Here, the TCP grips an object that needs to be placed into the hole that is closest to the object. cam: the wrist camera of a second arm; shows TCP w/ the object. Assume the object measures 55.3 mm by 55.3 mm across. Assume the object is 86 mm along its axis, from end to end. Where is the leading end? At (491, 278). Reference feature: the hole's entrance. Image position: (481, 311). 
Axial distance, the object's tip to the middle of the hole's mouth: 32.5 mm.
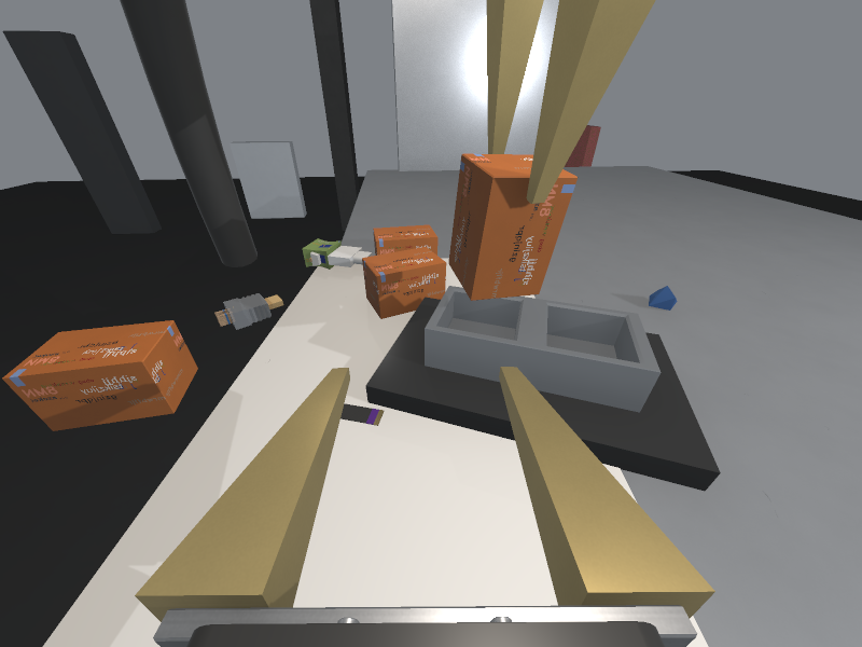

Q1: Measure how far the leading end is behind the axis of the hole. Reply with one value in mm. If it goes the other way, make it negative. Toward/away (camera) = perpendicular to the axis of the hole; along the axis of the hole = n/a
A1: -1.7
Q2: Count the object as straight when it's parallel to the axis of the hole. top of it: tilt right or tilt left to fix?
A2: left
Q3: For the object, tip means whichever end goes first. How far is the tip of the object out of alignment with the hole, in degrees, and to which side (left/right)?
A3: 4.6 degrees, left
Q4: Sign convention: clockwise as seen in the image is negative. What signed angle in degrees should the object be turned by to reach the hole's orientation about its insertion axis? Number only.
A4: -32.1
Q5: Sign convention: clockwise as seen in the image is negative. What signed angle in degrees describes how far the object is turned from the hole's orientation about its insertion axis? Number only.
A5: 32.1
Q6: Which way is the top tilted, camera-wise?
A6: Toward the camera.
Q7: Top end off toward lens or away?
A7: toward
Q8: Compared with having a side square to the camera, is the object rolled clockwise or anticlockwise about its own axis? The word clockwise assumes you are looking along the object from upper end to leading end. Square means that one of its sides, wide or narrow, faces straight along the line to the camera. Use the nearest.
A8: Anticlockwise
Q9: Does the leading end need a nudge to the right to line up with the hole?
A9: No
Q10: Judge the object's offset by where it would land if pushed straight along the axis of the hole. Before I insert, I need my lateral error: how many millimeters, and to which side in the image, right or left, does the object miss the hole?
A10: 5.1 mm, right
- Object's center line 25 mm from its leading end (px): (497, 250)
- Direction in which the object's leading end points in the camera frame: [-0.06, 0.78, 0.62]
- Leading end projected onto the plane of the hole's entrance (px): (486, 313)
